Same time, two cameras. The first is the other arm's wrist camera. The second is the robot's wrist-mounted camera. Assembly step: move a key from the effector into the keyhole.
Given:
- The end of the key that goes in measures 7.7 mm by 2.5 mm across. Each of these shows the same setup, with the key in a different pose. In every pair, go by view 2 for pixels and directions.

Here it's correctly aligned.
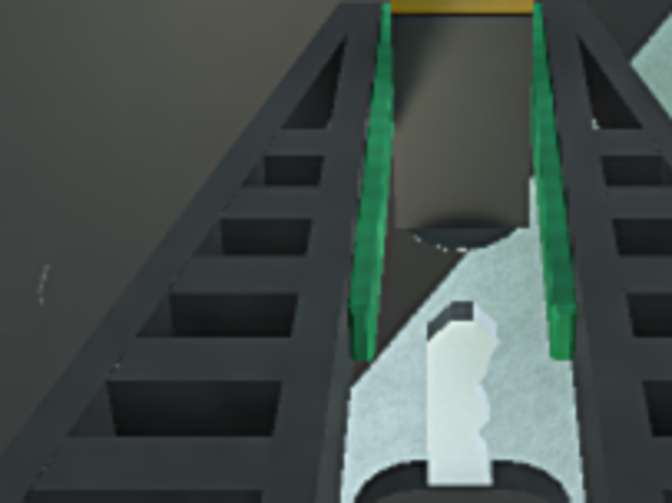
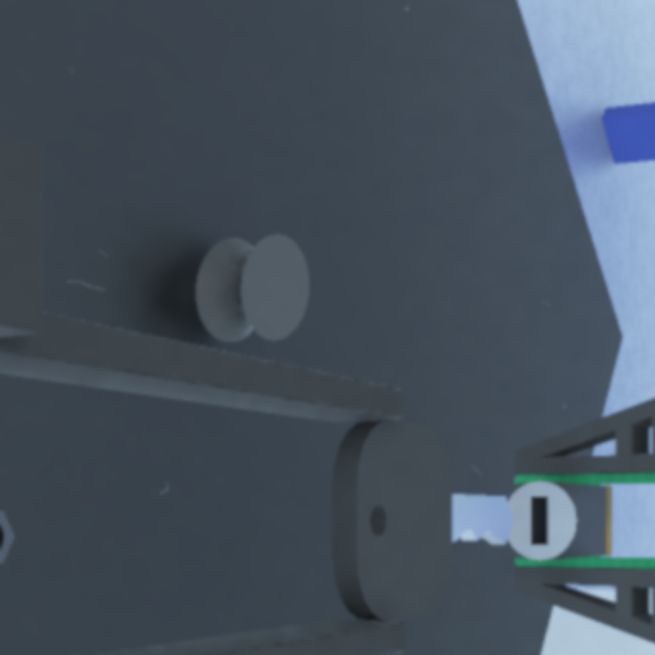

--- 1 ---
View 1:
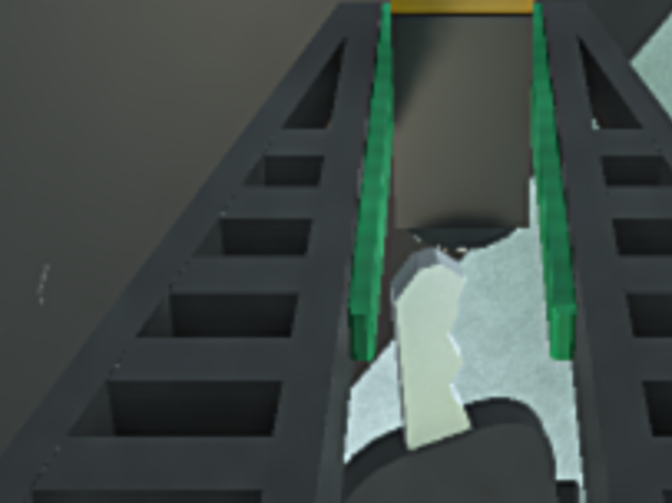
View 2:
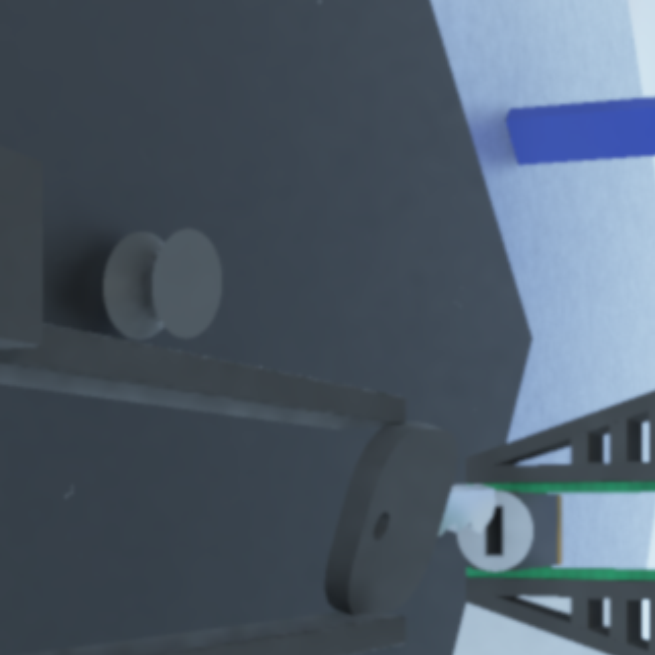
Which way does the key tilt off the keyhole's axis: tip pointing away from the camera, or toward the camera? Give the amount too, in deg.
0°
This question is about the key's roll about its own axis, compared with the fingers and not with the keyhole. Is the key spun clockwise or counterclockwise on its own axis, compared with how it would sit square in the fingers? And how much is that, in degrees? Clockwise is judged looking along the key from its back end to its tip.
19° clockwise
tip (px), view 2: [486, 508]
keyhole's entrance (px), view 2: [494, 530]

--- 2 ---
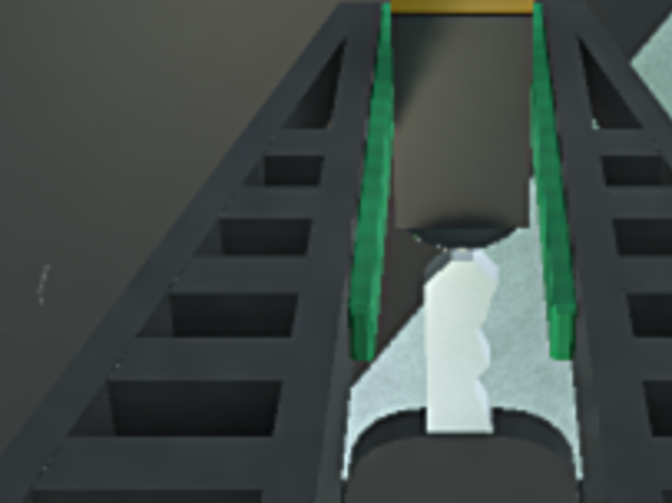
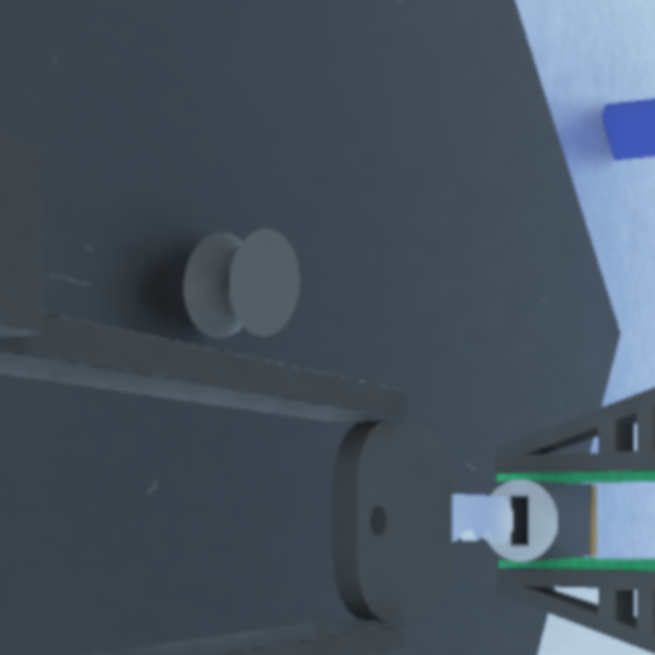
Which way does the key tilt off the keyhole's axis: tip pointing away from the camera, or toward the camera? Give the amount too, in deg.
0°
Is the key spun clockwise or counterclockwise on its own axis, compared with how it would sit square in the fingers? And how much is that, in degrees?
0°
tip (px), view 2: [506, 520]
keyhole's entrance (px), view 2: [519, 520]

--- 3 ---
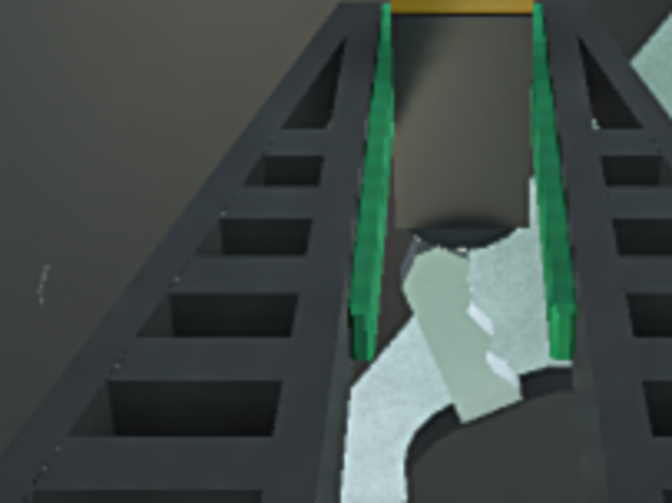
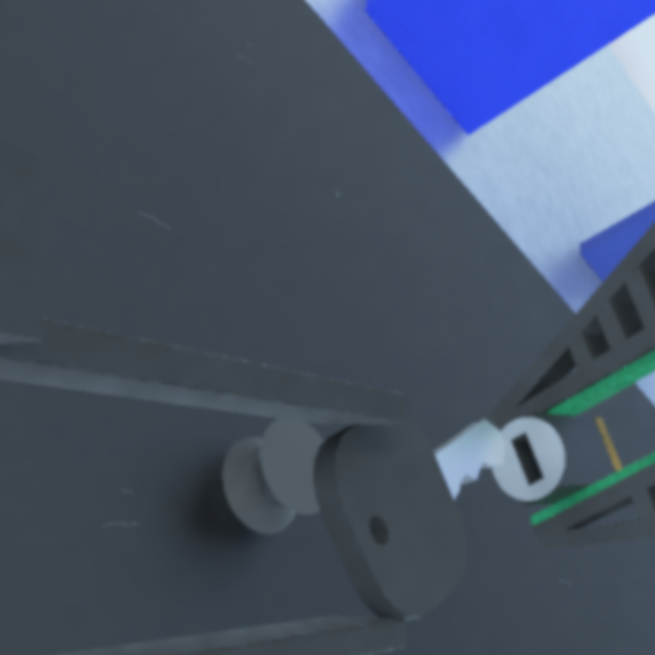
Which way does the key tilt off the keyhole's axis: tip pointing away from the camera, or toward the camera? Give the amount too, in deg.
8° away
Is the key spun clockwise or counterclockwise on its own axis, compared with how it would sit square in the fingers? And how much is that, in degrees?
16° counterclockwise
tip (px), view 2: [495, 439]
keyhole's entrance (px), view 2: [527, 459]

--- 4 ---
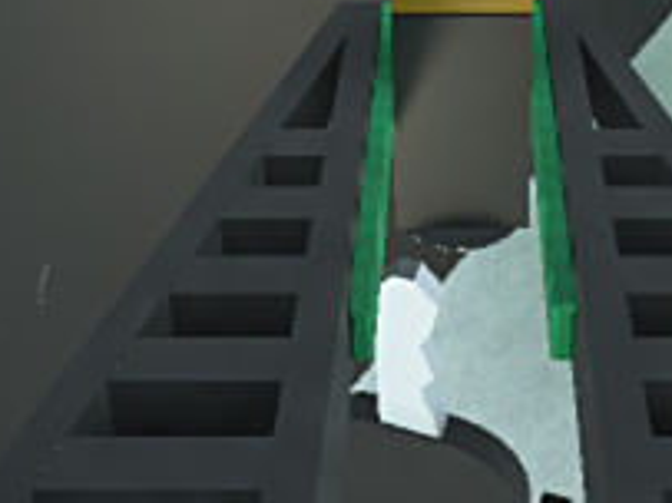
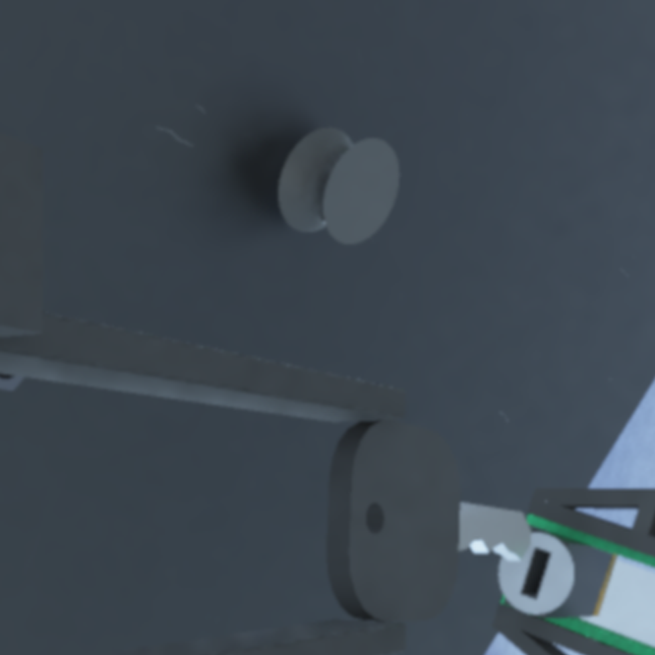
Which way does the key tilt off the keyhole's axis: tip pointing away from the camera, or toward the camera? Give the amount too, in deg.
5° toward
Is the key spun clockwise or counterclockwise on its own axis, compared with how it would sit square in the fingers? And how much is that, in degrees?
0°
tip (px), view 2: [523, 537]
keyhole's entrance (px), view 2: [535, 573]
